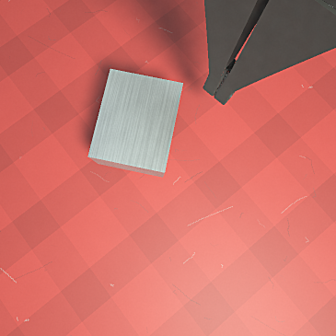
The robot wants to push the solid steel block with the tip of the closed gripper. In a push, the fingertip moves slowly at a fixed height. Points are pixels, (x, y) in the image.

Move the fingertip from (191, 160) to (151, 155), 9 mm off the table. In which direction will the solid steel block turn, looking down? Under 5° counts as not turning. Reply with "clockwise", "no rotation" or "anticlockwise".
clockwise
